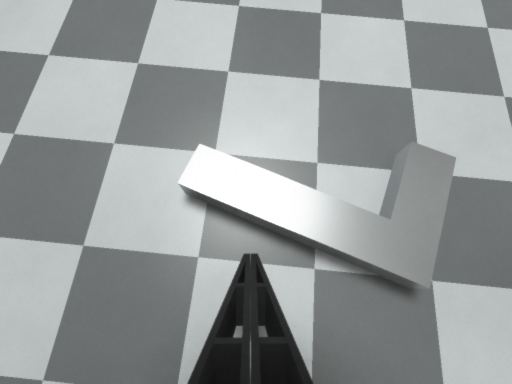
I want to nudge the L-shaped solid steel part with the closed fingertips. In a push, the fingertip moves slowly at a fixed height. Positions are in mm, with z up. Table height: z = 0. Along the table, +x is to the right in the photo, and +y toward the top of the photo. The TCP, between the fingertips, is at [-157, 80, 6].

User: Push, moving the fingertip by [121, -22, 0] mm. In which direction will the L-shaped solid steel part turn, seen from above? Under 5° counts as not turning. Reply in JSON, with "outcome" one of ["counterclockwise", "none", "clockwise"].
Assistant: {"outcome": "none"}

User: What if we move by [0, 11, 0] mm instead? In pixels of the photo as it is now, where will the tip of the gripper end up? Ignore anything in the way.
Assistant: [250, 245]
